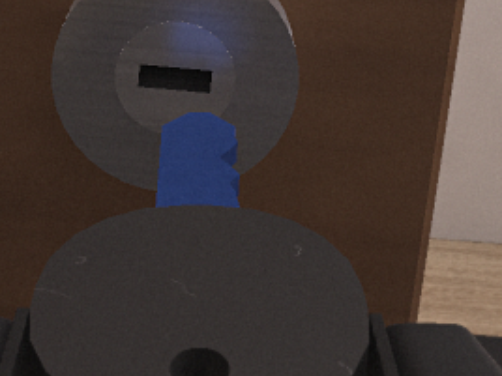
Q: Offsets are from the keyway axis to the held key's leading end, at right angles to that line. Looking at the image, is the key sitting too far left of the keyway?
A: No
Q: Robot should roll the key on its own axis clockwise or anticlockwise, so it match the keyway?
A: clockwise
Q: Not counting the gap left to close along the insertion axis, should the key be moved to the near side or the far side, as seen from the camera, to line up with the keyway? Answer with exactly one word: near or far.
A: near
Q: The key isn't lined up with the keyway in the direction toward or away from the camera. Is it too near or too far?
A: Too far
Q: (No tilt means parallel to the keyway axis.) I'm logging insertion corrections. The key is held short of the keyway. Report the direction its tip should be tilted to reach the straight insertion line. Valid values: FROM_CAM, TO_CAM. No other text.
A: FROM_CAM
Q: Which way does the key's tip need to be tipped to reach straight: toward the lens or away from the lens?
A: Away from the lens, by 2°.
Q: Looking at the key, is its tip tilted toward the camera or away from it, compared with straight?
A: toward
